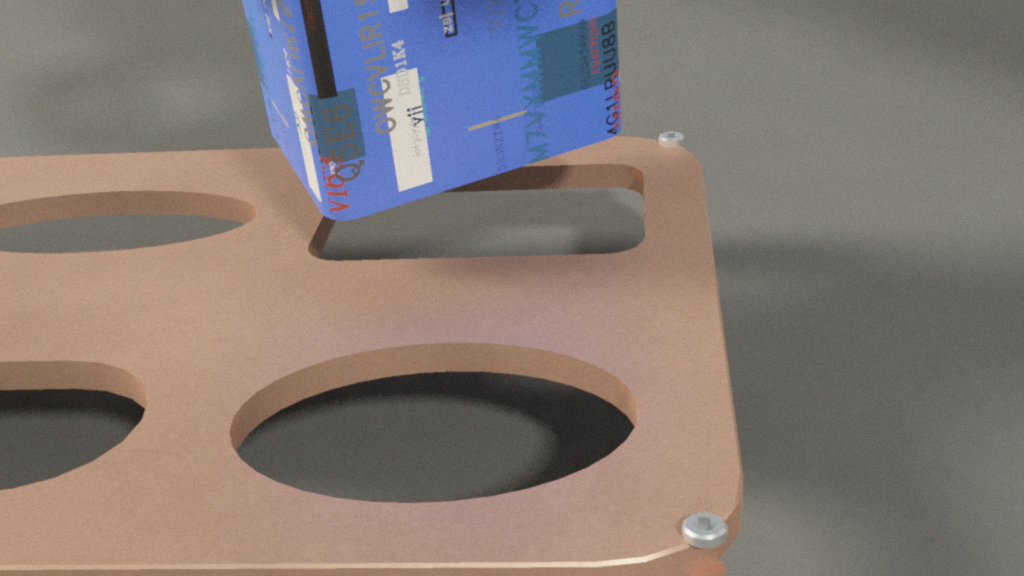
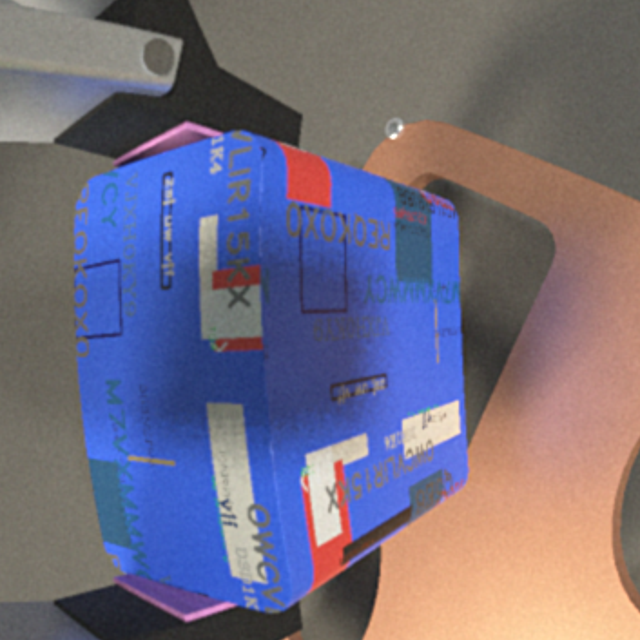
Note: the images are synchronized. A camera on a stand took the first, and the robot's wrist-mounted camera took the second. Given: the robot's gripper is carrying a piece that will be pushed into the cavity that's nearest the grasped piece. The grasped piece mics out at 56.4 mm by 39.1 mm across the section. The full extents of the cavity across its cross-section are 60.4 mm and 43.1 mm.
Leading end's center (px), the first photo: [443, 127]
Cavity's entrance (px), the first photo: [482, 209]
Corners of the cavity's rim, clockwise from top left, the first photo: [345, 172], [642, 162], [645, 252], [300, 261]
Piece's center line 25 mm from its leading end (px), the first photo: [426, 1]
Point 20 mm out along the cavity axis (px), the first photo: [474, 107]
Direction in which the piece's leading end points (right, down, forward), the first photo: [0.08, 0.79, 0.61]
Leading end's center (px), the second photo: [371, 349]
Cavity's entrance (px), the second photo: [427, 324]
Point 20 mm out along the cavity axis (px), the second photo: [366, 317]
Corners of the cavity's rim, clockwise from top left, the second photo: [416, 165], [567, 233], [448, 495], [322, 398]
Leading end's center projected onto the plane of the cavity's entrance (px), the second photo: [422, 351]
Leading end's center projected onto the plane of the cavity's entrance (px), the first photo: [451, 213]

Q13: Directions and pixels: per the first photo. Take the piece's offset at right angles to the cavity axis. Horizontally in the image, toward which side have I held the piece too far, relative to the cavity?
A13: The left.

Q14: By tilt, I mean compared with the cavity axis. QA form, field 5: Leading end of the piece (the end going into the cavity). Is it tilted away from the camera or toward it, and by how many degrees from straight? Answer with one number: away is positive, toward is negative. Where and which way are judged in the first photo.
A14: 11.4°

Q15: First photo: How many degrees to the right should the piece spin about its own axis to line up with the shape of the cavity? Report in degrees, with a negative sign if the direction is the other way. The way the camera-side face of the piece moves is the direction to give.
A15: -27.8

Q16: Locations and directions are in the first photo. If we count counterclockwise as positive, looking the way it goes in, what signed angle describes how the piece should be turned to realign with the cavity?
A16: -27.8°

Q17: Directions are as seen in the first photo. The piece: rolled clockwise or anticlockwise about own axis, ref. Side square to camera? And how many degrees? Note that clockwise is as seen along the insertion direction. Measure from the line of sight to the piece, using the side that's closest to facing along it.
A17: Anticlockwise, 18.2°

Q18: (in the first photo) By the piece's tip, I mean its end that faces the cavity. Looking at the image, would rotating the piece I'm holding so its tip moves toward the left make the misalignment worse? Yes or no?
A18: No

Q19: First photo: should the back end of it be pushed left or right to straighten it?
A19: right
